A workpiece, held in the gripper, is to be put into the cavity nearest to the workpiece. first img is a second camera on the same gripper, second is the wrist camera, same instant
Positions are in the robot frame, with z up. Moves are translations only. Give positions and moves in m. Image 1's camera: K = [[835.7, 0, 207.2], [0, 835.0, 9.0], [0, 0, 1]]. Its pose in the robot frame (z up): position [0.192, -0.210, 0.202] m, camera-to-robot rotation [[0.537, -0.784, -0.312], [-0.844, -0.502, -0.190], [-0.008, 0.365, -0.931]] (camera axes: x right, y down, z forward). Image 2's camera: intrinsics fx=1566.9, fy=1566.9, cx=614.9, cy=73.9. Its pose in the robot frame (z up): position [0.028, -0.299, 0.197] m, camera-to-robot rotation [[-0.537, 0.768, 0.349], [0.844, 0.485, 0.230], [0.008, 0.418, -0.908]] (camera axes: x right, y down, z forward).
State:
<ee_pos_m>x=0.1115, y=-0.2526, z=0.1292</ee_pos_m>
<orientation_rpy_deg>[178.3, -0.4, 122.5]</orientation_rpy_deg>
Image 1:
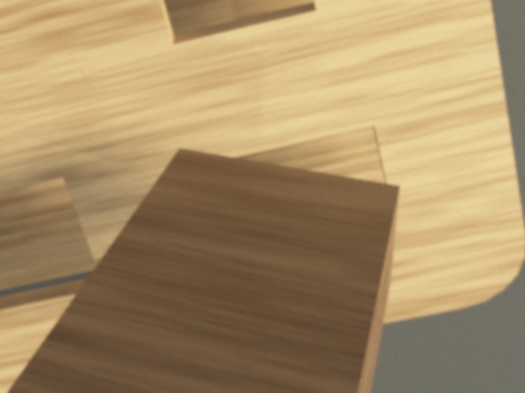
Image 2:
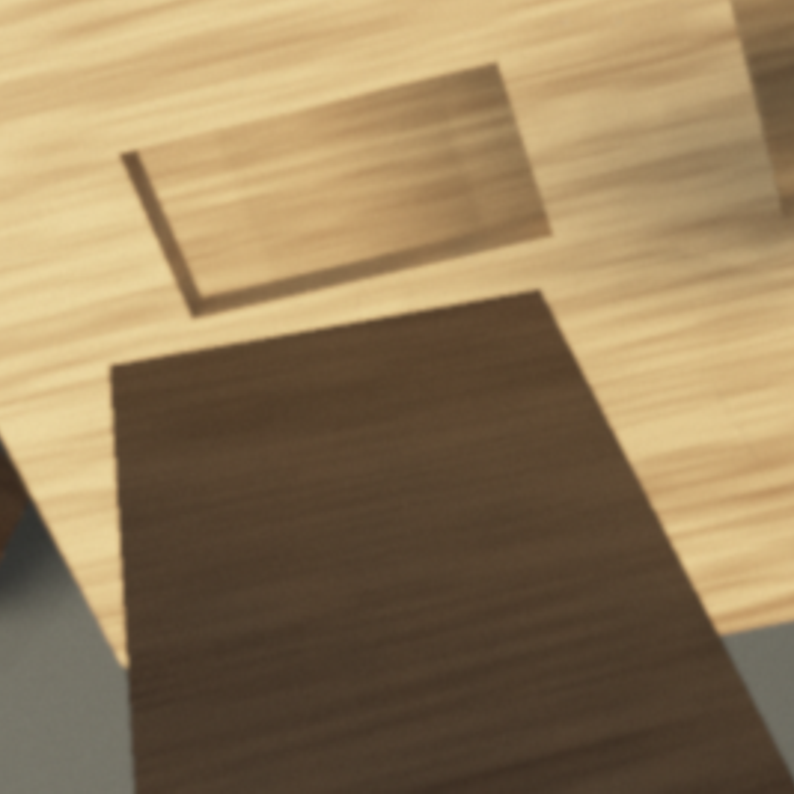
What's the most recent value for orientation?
[178.3, -0.4, 122.5]
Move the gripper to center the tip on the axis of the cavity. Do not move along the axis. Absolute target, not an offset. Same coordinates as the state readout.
x=0.1040, y=-0.2609, z=0.1292
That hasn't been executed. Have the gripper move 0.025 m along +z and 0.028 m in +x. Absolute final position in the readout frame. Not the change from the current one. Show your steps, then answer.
Now at x=0.1115, y=-0.2526, z=0.1292
Move by x=0.0280, y=0.0000, z=0.0250
x: 0.1115 + 0.0280 = 0.1395
y: -0.2526 + 0.0000 = -0.2526
z: 0.1292 + 0.0250 = 0.1542
=> x=0.1395, y=-0.2526, z=0.1542
